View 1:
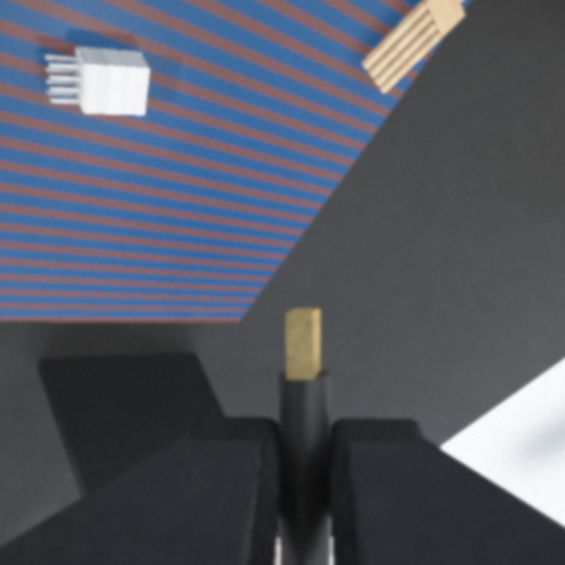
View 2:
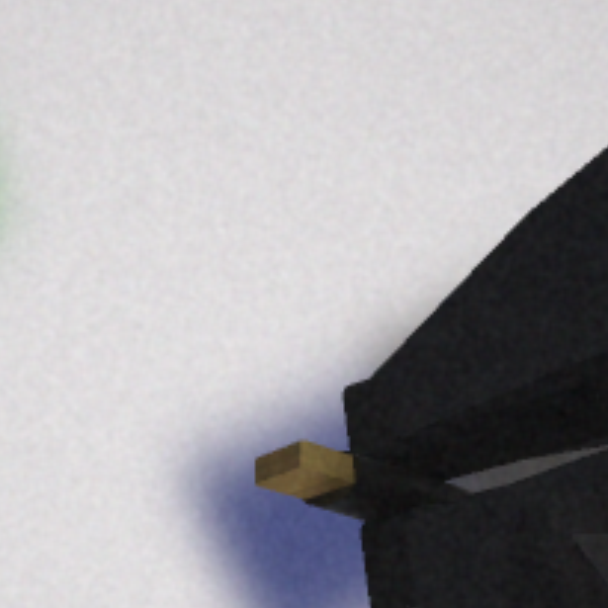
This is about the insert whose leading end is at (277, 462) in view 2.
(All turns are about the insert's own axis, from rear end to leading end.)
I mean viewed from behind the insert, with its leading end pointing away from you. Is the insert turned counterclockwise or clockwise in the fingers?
counterclockwise
